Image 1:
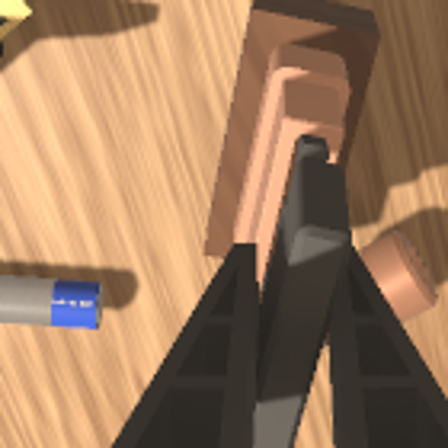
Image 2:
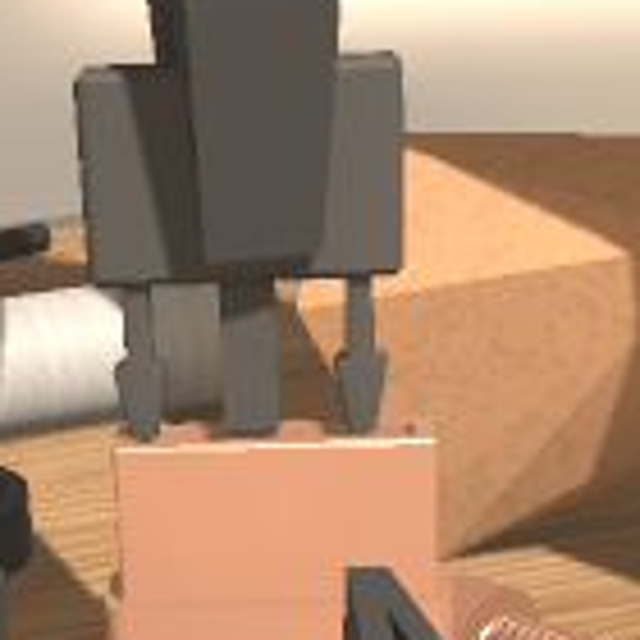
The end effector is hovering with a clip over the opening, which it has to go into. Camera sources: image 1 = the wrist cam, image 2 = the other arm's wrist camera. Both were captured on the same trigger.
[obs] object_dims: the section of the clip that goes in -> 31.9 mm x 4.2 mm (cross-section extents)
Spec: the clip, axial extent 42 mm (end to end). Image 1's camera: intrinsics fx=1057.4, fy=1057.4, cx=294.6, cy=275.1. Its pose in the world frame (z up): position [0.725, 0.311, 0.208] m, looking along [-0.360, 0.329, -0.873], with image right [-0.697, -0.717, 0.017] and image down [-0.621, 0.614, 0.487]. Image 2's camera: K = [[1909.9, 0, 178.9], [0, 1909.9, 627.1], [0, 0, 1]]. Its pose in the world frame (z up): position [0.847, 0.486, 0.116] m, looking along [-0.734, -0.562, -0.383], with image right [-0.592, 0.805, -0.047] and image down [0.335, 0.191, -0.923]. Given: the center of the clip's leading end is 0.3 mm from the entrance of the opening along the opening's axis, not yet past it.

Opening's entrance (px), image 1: [289, 227]
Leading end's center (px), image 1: [293, 215]
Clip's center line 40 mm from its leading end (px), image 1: [293, 345]
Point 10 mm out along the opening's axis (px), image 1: [290, 256]
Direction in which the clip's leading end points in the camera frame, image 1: [0.00, -0.48, 0.88]
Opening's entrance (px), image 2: [274, 432]
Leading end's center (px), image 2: [253, 430]
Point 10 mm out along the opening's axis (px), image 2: [271, 349]
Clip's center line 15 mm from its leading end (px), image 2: [247, 305]
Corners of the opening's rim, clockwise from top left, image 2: [137, 430], [411, 421], [414, 434], [134, 442]
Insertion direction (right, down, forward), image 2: [0.05, 0.92, 0.38]
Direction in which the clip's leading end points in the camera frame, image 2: [0.06, 0.92, 0.40]
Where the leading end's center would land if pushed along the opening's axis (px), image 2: [253, 432]
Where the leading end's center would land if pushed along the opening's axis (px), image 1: [293, 214]
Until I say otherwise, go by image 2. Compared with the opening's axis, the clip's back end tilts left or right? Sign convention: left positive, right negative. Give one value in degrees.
0.5
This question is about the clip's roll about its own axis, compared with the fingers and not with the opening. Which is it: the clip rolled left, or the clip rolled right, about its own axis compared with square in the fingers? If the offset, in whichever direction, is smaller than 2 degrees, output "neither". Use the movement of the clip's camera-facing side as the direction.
Left
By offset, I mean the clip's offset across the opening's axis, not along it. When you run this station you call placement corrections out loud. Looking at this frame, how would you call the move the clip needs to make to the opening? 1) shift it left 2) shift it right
2
